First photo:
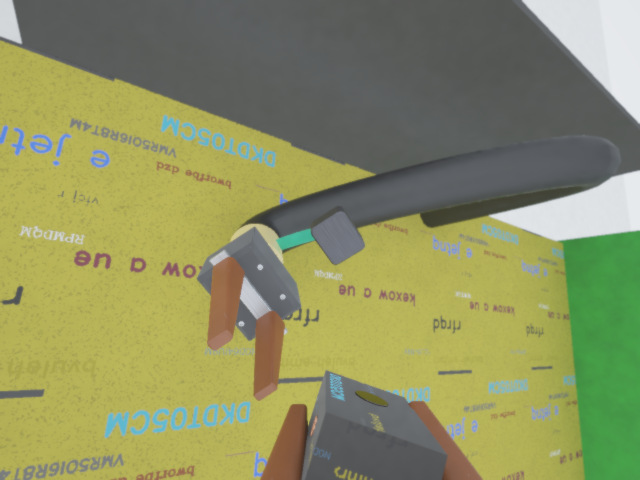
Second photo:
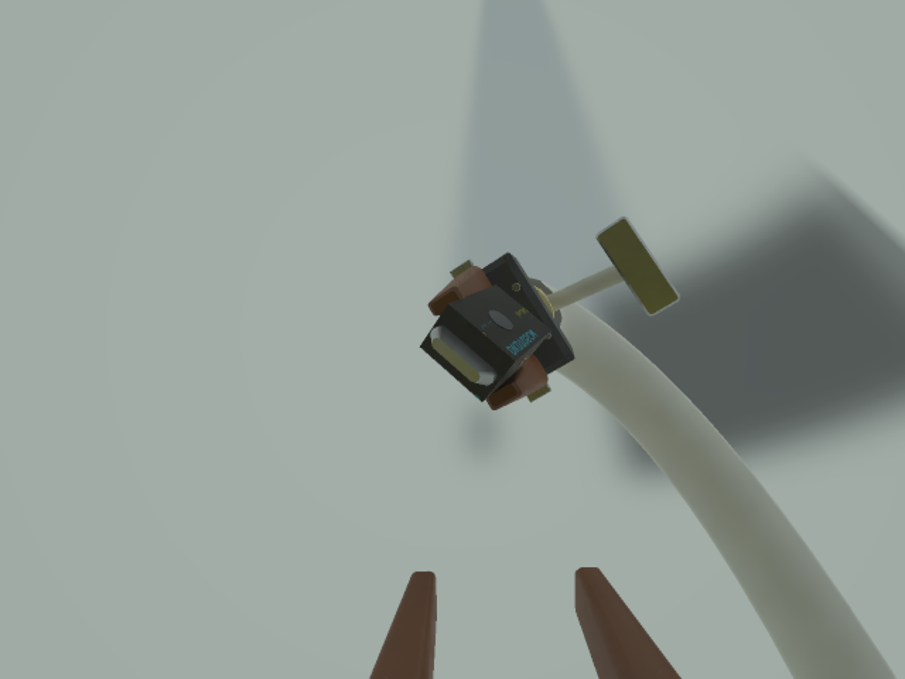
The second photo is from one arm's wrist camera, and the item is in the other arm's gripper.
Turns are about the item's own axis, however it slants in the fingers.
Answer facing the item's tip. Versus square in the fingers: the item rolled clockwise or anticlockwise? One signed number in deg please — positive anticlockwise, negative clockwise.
20

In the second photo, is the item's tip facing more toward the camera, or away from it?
Toward
